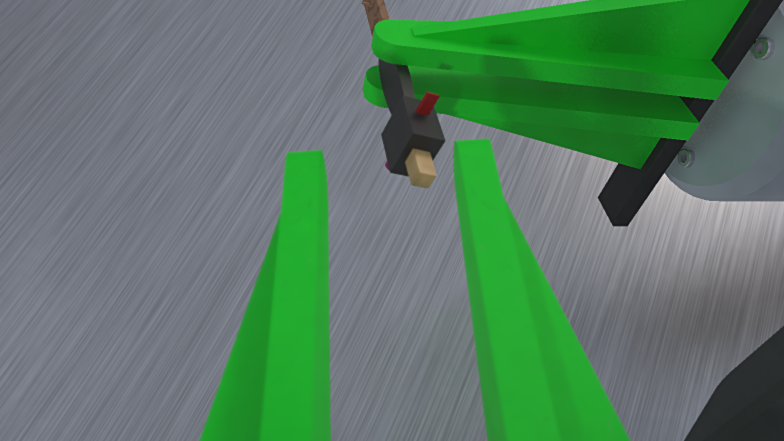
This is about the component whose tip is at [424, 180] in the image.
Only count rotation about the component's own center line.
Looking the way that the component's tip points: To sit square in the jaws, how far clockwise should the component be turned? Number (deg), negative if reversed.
13.2
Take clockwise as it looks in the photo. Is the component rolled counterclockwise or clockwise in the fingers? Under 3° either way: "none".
clockwise
